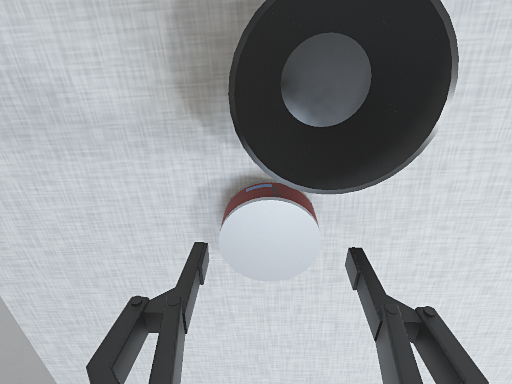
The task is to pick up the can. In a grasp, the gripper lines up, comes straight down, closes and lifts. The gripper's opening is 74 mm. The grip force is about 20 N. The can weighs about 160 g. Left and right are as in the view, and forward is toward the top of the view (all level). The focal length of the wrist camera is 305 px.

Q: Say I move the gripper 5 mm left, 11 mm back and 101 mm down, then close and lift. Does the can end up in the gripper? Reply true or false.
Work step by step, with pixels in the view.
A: Open fingertips: [223, 183] and [310, 186]
Their height above the table: 8 mm
Way in: clear.
The fingers overlap it by 27 mm from their tips.
They meet a corner or a slope.
That's too steep for friction to hold.
Answer: false

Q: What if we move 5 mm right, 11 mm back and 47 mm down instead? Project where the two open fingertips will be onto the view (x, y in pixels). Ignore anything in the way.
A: [228, 219] and [335, 223]

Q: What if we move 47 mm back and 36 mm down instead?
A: [221, 269] and [325, 273]

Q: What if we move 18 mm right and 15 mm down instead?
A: [243, 235] and [371, 239]

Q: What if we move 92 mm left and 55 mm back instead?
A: [70, 316] and [186, 321]
